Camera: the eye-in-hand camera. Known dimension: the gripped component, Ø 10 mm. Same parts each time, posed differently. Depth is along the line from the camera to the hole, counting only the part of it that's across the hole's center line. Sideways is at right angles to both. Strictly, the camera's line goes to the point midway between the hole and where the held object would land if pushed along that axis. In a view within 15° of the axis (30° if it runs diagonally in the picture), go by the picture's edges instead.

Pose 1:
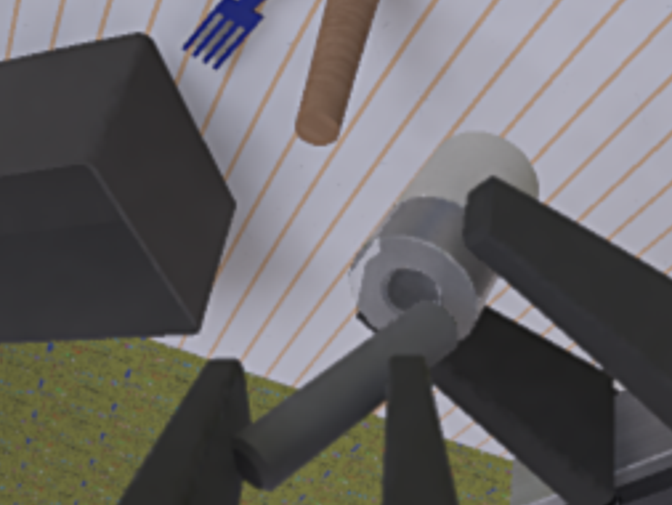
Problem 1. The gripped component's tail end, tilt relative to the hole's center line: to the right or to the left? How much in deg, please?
left, 19°

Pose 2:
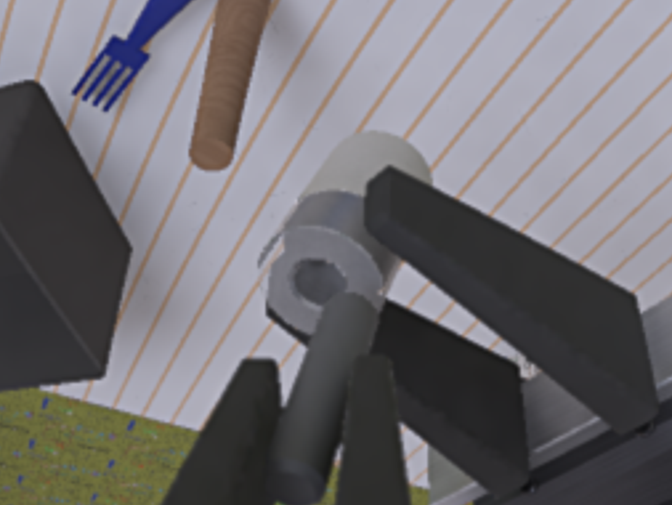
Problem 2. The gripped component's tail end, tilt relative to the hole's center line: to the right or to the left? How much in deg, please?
right, 4°

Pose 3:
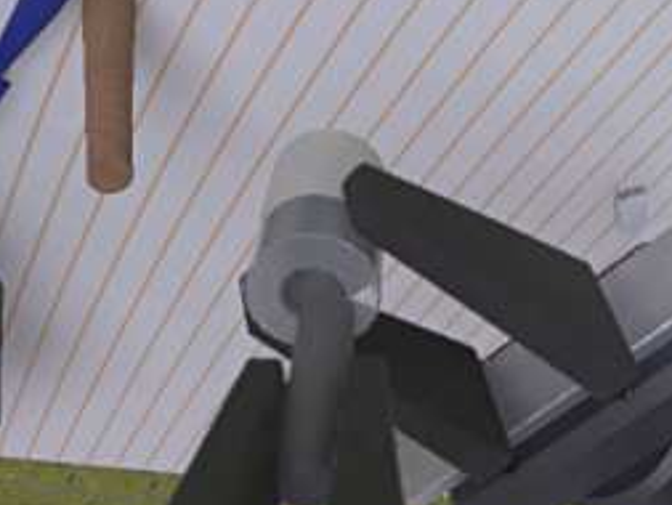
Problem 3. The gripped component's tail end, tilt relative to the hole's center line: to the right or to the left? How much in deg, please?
left, 1°

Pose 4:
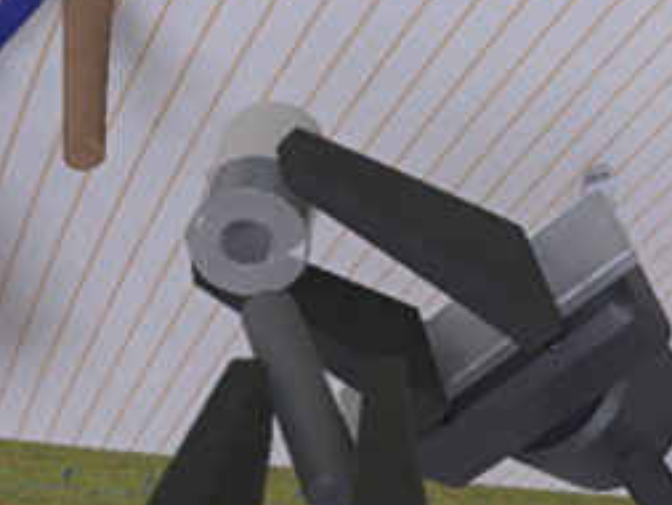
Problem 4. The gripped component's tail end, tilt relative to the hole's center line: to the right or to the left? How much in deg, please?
right, 21°

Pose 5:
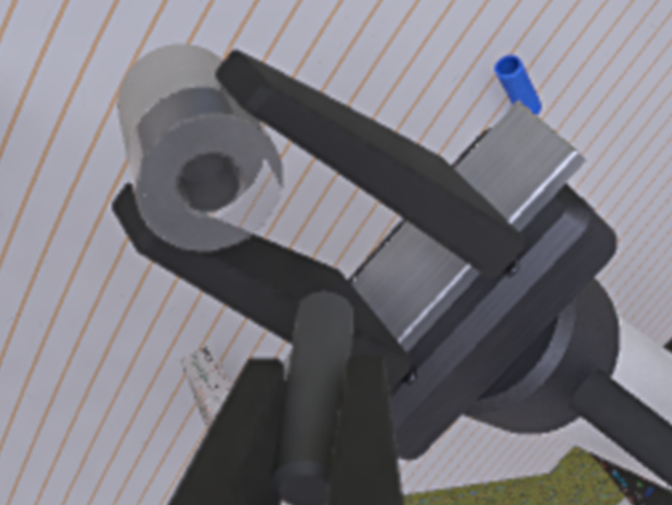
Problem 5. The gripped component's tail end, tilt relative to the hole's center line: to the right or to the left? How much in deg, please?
left, 19°

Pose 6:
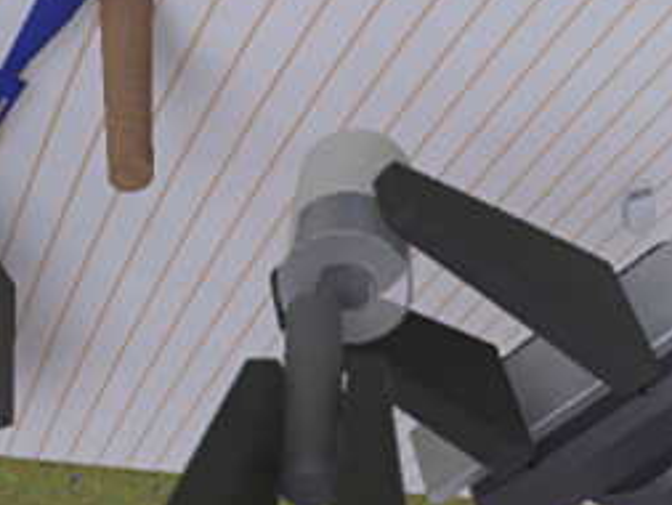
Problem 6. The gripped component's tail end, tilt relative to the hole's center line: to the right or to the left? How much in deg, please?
right, 4°

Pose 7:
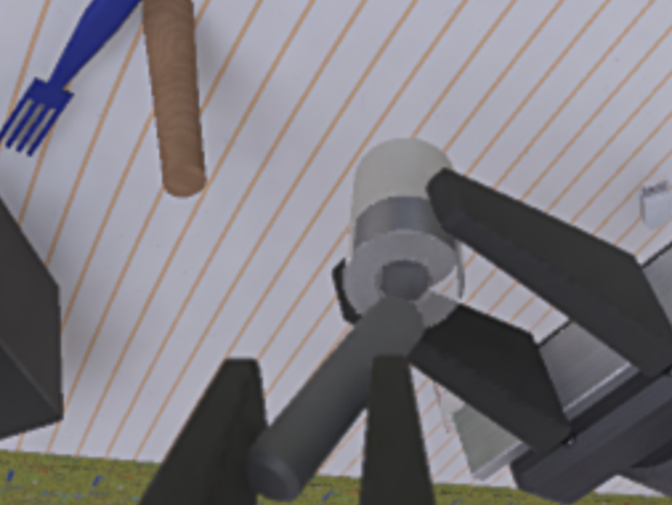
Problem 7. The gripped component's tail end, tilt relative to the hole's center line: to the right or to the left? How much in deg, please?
left, 26°

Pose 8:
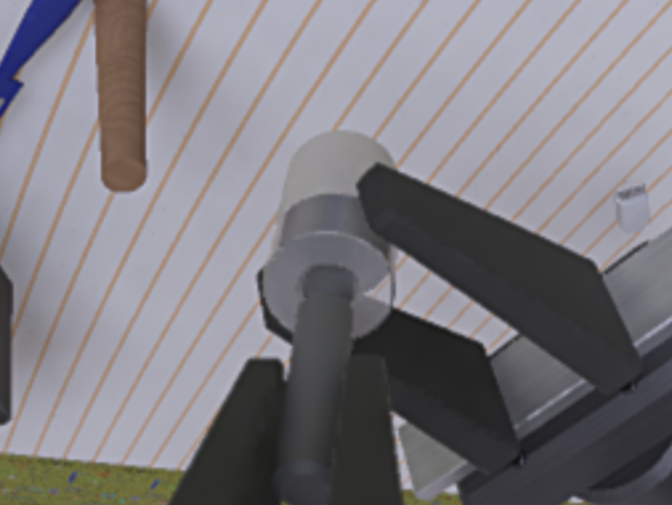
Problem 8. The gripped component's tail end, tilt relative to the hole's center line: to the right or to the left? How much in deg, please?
0°
